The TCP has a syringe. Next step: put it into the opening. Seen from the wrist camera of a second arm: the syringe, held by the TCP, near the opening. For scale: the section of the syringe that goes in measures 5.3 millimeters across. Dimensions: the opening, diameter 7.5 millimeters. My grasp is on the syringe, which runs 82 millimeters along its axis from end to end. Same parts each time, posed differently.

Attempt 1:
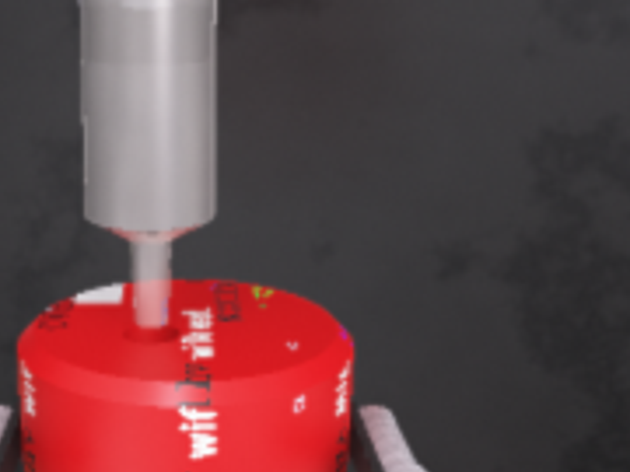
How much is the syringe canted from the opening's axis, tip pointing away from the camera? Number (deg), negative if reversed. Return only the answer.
0
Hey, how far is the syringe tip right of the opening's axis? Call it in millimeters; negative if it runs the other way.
0.0
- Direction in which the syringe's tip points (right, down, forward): [0.00, 0.95, 0.31]

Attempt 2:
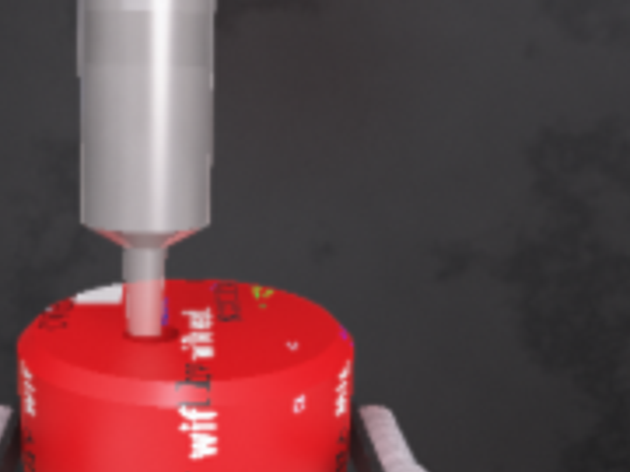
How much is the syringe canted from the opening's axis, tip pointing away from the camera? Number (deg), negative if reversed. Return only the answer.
-5
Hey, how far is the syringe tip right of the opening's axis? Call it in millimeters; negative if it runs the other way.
-0.9
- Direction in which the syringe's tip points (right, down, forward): [-0.02, 0.98, 0.22]

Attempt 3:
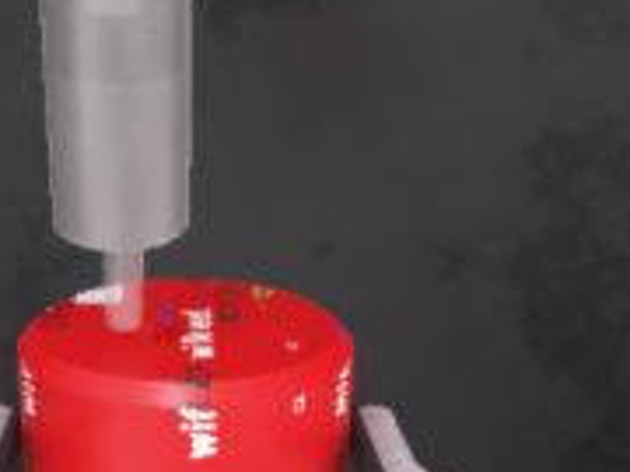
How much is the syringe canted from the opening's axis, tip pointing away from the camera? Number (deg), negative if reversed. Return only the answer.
12
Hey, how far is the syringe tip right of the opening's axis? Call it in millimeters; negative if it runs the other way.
-3.4
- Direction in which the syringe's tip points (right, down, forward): [-0.01, 0.87, 0.50]

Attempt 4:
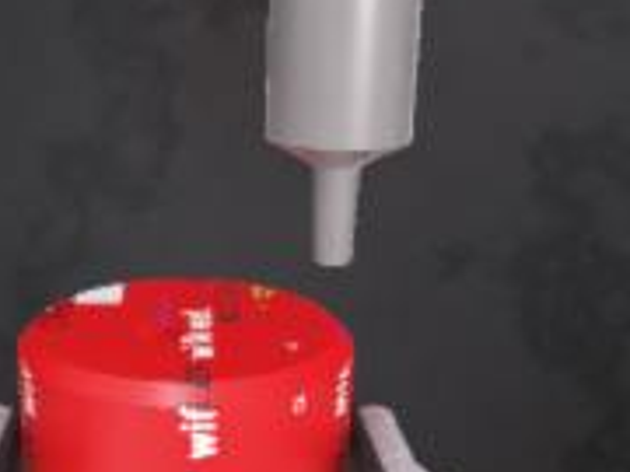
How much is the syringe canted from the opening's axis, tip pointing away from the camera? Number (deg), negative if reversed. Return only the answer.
0
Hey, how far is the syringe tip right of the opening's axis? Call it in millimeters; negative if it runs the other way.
21.6
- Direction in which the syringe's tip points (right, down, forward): [0.00, 0.95, 0.30]

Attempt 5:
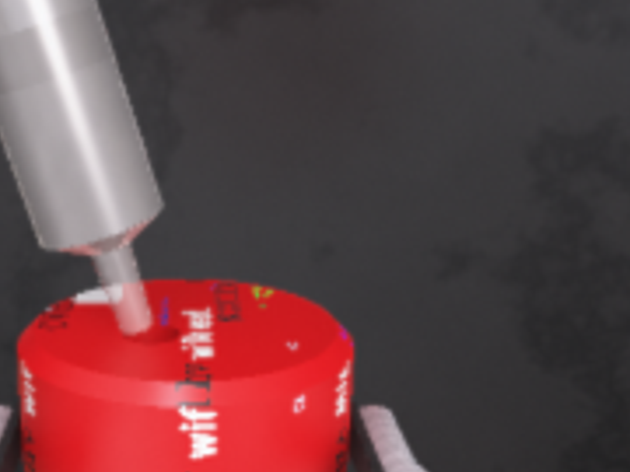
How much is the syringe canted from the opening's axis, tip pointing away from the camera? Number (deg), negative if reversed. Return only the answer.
-1
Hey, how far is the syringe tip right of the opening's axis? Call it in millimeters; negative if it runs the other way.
-1.8
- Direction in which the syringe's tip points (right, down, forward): [0.30, 0.91, 0.29]

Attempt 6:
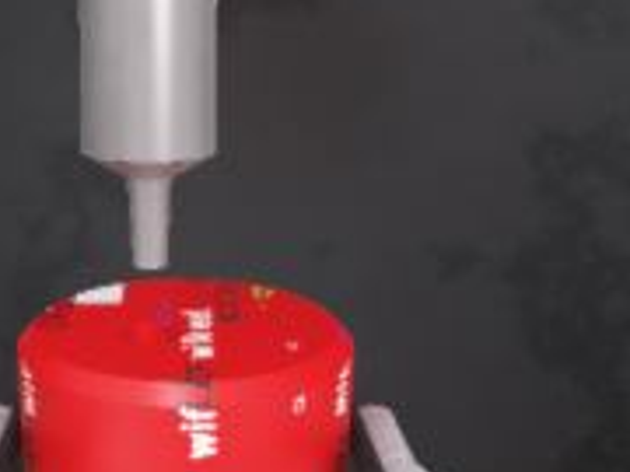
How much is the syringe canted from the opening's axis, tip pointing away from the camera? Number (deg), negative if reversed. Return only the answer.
-2
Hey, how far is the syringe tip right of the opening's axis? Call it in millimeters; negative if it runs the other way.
-0.1
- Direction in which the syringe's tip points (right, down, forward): [0.00, 0.96, 0.27]

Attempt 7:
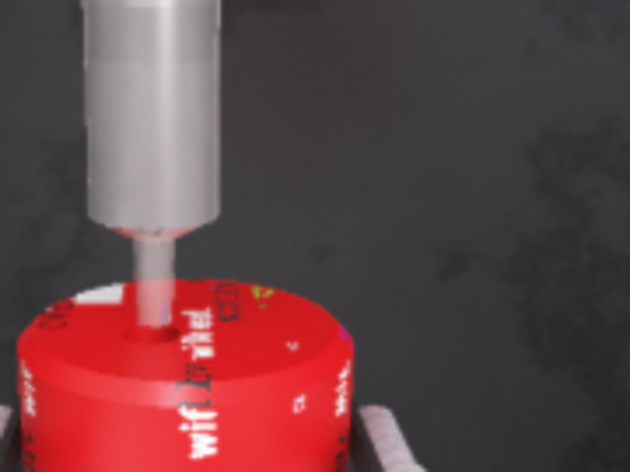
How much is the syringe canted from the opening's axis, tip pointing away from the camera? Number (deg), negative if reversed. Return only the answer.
0
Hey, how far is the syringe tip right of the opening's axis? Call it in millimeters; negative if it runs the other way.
0.5
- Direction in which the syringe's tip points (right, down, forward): [0.00, 0.95, 0.31]

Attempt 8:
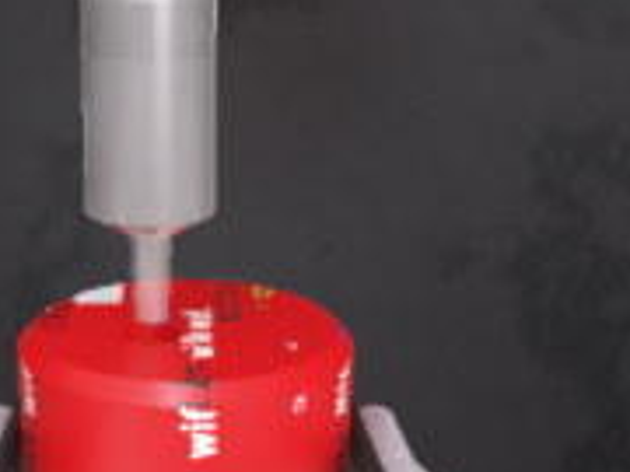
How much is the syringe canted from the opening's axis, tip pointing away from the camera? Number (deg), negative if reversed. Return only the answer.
0
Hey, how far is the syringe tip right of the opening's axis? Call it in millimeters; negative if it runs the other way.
0.0
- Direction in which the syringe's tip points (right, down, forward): [0.00, 0.95, 0.31]
